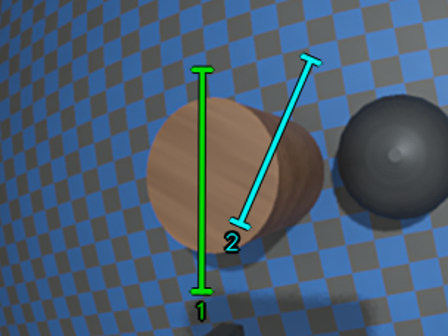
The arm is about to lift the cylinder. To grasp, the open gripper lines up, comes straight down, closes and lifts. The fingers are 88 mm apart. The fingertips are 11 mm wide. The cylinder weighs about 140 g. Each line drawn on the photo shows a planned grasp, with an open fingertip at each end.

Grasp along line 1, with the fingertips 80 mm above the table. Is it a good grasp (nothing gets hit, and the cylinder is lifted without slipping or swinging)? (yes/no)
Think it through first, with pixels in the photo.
Open fingertips: (201, 291) and (202, 69)
Way in: clear.
Between the pads: nothing. They close 3 mm short of it.
Answer: no
